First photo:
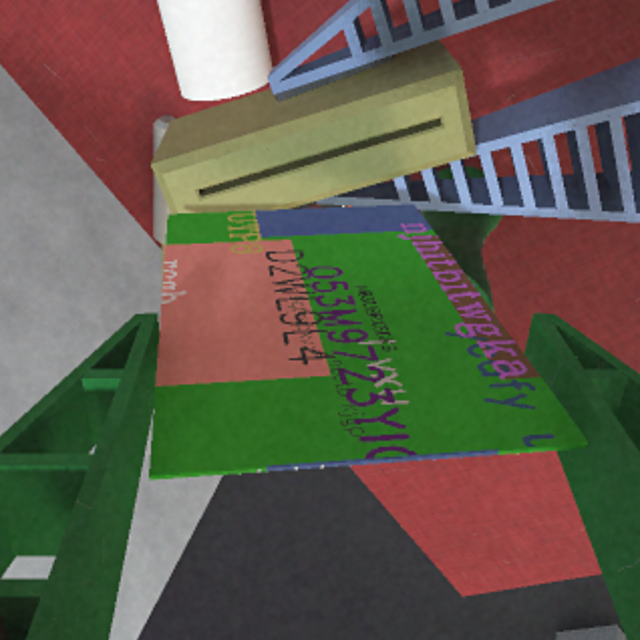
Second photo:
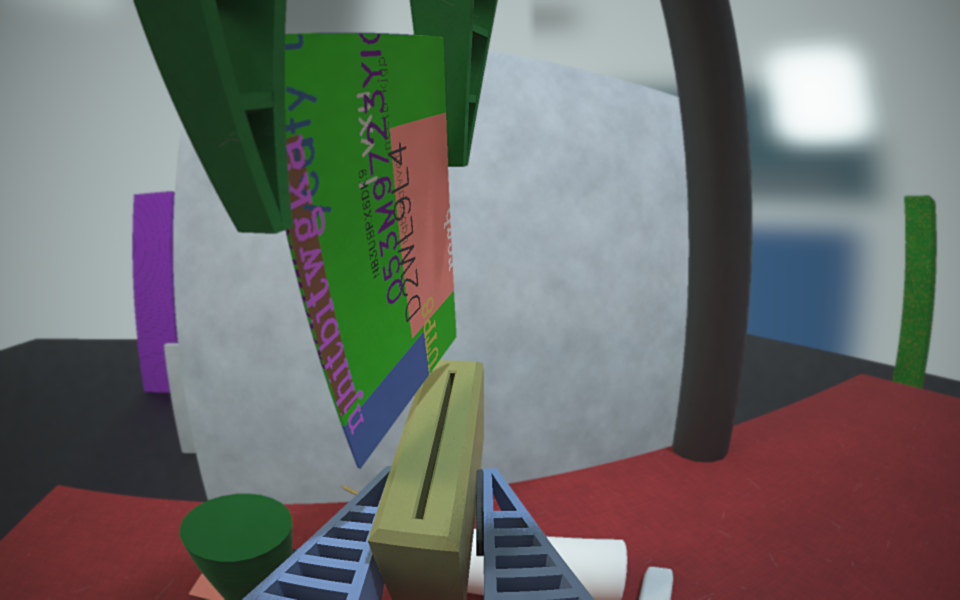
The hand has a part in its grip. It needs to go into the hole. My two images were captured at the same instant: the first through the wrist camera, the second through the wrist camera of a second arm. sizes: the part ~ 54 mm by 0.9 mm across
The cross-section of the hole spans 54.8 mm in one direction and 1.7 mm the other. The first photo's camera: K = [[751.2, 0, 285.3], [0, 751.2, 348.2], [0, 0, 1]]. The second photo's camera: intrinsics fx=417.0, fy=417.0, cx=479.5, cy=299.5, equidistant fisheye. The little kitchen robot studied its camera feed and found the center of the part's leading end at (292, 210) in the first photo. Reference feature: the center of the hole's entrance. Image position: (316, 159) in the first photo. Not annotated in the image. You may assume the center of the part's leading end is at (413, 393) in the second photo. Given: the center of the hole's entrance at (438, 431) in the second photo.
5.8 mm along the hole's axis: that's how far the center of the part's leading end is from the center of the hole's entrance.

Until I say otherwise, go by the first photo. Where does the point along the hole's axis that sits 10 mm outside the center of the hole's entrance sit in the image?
(318, 175)
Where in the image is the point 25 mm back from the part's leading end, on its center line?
(307, 257)
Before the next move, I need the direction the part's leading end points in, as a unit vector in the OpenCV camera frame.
[-0.11, -0.51, 0.85]
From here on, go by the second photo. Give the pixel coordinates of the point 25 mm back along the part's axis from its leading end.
(402, 316)
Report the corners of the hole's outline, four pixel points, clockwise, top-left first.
(449, 372), (455, 372), (423, 515), (415, 514)
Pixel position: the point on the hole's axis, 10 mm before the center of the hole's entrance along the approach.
(435, 401)
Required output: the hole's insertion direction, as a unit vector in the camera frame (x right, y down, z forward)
[0.01, 0.91, 0.42]
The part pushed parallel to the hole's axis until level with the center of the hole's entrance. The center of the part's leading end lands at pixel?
(416, 410)
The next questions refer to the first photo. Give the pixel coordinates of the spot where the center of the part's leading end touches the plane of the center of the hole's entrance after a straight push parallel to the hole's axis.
(292, 200)
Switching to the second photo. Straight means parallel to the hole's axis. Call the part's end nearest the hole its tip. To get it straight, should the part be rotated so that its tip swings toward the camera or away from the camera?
Toward the camera
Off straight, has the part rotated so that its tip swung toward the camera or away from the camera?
Away from the camera
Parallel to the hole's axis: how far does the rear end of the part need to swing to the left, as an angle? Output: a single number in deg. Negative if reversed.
-1
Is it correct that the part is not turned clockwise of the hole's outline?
No
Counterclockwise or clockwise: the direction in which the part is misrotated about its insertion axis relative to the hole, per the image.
clockwise
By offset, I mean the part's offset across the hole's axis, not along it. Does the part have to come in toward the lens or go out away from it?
in
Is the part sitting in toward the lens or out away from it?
out
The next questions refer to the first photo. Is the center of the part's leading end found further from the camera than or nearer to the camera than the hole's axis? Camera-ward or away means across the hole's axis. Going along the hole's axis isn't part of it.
Further
